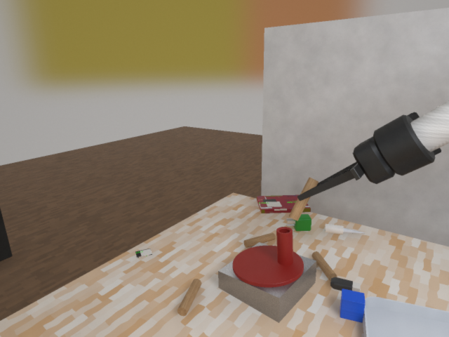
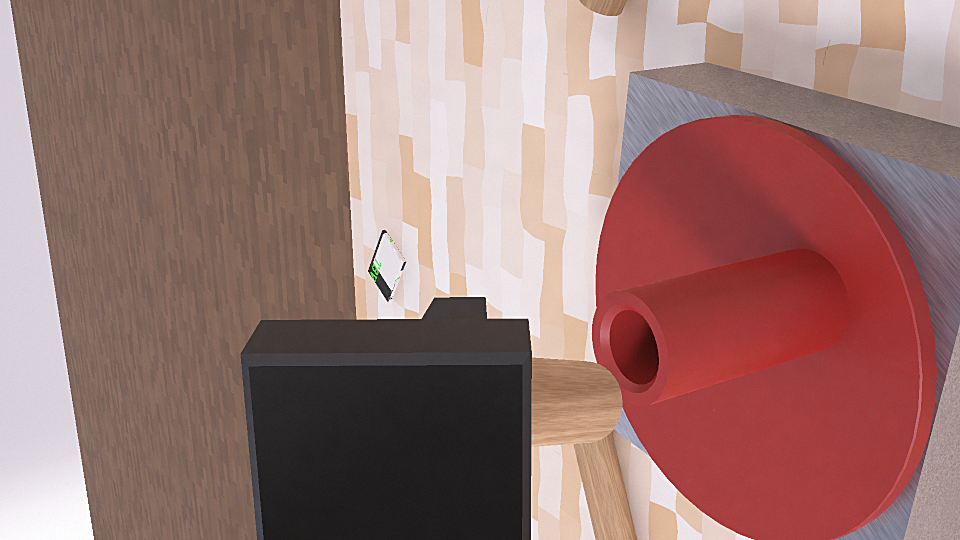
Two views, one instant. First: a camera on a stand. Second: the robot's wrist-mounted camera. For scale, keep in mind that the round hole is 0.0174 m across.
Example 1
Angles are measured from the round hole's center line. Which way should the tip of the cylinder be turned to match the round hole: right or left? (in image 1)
Right

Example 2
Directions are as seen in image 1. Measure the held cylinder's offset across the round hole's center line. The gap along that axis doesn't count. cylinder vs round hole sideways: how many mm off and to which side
14.9 mm, right

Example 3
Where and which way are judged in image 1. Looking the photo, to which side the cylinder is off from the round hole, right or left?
Right

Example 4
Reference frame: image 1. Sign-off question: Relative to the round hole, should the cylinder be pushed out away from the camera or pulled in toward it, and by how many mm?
Out away from the camera, 6.9 mm

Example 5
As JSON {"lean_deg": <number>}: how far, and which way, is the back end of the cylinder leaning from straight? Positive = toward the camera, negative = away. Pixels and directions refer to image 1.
{"lean_deg": -12}

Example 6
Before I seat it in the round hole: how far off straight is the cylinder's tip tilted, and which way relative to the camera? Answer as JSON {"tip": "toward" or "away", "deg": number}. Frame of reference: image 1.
{"tip": "toward", "deg": 12}

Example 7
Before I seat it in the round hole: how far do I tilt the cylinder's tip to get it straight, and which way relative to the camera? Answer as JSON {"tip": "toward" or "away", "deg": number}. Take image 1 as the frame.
{"tip": "away", "deg": 12}
